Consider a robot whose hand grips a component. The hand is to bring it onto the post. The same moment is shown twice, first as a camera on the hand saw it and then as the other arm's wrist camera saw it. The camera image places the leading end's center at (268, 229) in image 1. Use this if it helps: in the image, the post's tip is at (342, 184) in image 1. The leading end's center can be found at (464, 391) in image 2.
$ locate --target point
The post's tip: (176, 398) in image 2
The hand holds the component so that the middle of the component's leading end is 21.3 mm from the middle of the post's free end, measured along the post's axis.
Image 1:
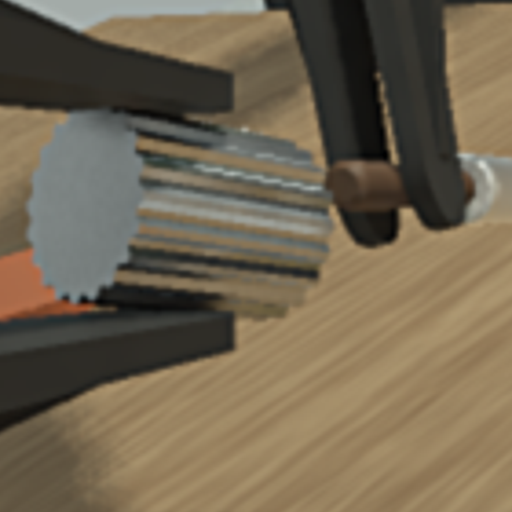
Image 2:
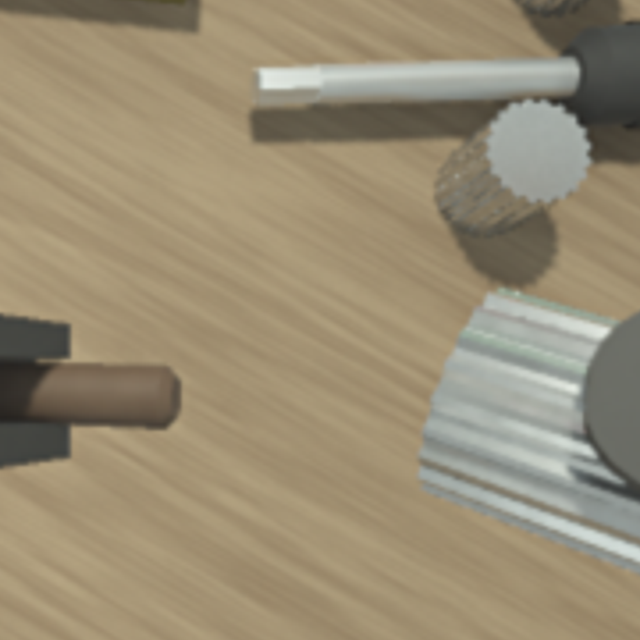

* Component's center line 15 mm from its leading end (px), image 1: (135, 209)
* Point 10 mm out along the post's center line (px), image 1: (299, 183)
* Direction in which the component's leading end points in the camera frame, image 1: [0.79, 0.14, 0.60]
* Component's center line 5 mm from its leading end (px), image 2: (530, 413)
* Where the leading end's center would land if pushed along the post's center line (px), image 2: (191, 382)
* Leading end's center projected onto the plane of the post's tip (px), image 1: (363, 226)
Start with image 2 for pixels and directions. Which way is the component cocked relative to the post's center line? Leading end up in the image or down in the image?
Up
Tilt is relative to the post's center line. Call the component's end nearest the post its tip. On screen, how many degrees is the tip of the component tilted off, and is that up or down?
17°, up
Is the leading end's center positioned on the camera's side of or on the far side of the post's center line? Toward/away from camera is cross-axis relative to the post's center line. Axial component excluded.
Far side
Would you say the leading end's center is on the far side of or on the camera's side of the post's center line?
Far side
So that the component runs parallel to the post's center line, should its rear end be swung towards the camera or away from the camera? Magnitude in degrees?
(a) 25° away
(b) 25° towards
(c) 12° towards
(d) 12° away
d
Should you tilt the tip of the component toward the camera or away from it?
toward
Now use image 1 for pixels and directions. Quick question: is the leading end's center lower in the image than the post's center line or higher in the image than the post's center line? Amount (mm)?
4.3 mm lower
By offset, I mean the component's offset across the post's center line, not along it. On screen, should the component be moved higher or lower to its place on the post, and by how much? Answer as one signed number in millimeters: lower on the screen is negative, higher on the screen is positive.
+4.3 mm
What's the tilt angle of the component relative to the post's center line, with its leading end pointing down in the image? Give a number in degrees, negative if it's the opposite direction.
7
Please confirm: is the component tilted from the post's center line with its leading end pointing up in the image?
No
